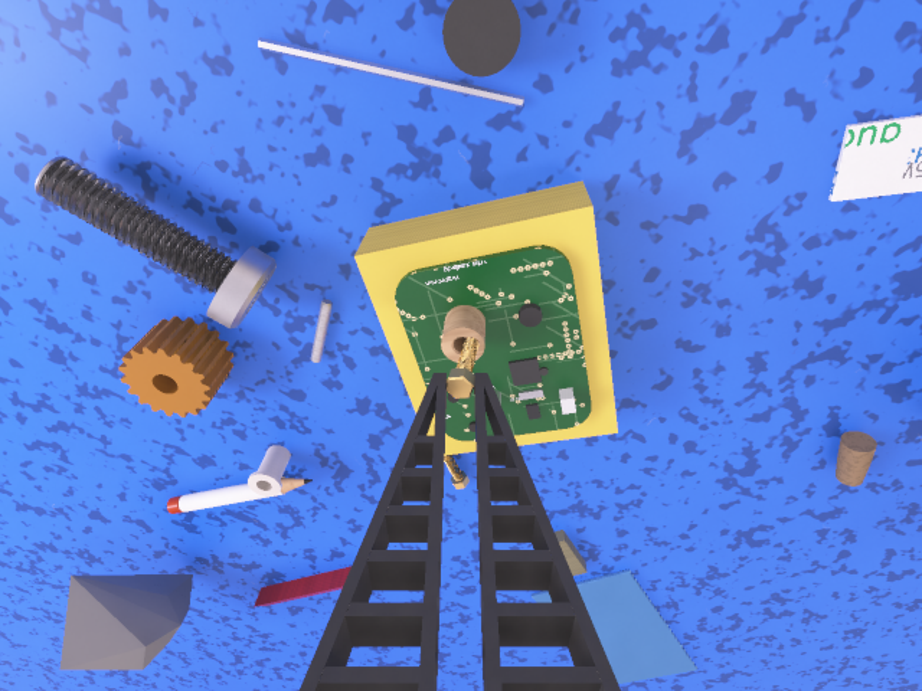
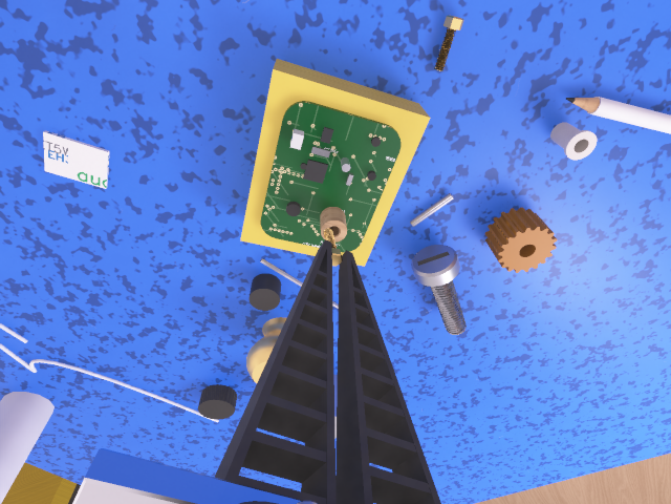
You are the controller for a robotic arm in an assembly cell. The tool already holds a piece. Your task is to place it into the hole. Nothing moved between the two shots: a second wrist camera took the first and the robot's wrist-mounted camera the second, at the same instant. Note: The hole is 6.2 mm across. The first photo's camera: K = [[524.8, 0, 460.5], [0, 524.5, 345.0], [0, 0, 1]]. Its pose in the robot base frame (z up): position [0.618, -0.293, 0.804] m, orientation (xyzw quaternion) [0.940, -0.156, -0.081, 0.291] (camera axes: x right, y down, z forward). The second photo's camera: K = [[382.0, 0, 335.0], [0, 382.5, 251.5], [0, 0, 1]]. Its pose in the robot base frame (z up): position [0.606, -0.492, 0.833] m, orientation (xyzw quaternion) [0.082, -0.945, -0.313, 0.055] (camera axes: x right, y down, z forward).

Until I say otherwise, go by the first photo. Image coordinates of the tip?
(471, 343)
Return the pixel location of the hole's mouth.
(462, 345)
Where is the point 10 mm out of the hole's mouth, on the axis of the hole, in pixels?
(460, 364)
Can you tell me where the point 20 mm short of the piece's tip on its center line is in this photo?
(460, 381)
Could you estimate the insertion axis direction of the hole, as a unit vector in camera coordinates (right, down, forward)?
[0.06, -0.57, 0.82]
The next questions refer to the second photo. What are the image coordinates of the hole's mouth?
(334, 231)
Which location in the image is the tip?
(327, 231)
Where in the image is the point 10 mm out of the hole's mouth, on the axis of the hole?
(334, 242)
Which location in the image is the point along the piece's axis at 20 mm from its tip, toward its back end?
(333, 256)
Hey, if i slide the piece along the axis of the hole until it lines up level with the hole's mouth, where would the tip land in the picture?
(327, 231)
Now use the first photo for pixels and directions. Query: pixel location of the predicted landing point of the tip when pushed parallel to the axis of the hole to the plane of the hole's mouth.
(471, 342)
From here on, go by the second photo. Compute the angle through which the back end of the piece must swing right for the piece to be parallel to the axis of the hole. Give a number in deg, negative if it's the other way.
-5.4
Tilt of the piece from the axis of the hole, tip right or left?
Left
